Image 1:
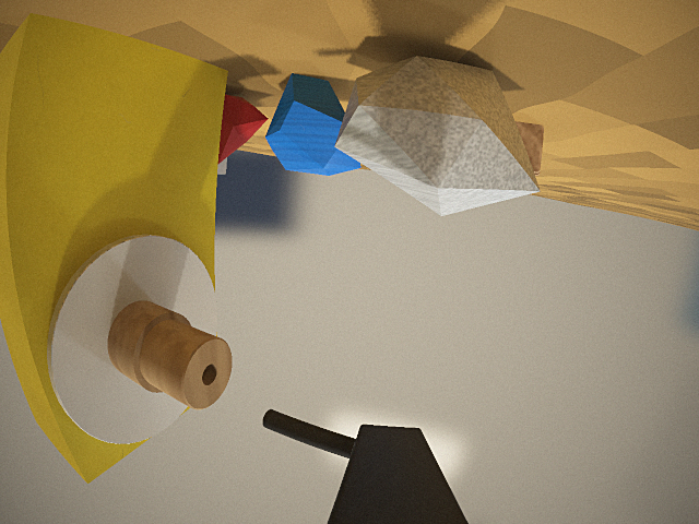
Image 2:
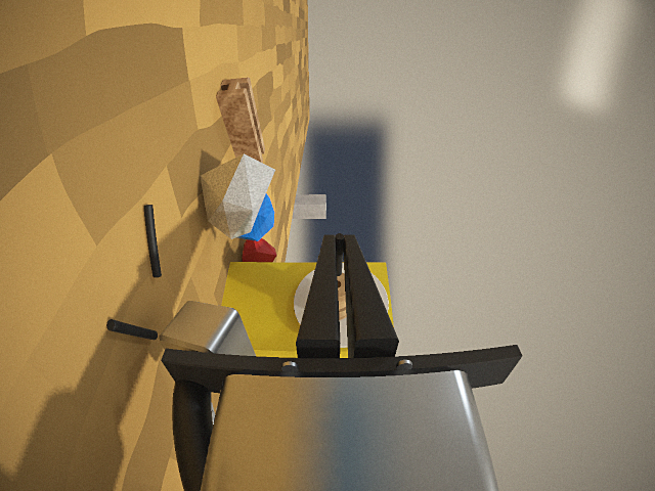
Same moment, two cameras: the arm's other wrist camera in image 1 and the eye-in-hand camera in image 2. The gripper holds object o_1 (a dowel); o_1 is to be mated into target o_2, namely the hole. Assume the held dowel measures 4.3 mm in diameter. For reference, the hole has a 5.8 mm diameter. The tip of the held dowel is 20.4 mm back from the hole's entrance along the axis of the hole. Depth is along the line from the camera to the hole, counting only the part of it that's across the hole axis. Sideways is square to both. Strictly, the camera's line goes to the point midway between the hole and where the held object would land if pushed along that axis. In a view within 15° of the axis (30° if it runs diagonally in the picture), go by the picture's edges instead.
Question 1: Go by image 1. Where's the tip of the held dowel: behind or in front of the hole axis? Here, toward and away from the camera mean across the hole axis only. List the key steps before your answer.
Image 1: leading end at (267, 417), hole at (209, 374)
Image 2: leading end at (337, 273), hole at (336, 284)
Let g be the gap along the axis, d the offset away from image 1's camera, and s the offset downward in image 1
s ≈ 3.9 mm
In image 1 it looks 14.6 mm out along the axis: 0.82 g + 0.58 d - 0.02 s = 14.6
In image 2 it looks 0.5 mm across the axis (right is positive): 0.67 d + 0.74 s = 0.5
Solving: g = 20.4 mm, d = -3.6 mm
Final answer: In front
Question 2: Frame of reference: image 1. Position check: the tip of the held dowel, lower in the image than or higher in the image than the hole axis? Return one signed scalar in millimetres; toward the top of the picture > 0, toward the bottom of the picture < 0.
-3.9
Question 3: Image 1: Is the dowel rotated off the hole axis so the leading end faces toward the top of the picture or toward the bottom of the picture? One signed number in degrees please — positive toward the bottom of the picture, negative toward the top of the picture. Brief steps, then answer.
Leading end at (267, 417)
10 mm back along its center line: (309, 434)
If it were straight, that would be at (309, 434)
The difference has a component of 0.0 px toward the top of the picture
At about 4.74 px/mm, that's 0.0 / 4.74 = 0.0 mm
Its back end leans asin(0.0 / 10) = 0° that way
Final answer: 0
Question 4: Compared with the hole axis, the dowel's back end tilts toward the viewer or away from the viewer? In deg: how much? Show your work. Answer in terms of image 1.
If it were straight, the dowel would be seen about 66° from end-on
It's seen about 66° from end-on
Its back end leans 66 - 66 = 0°
Final answer: 0 deg
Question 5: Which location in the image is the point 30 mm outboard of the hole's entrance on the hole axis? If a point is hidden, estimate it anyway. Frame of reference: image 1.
(318, 418)
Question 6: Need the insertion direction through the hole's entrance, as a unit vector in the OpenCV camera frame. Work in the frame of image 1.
[-0.94, -0.18, 0.30]
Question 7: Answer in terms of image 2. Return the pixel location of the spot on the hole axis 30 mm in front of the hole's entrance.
(337, 256)
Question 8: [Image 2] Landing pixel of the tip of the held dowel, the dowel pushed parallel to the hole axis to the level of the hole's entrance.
(337, 291)
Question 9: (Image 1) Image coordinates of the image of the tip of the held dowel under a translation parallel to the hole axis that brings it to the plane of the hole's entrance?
(196, 385)
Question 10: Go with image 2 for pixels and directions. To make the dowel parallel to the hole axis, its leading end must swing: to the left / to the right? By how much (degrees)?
0 deg
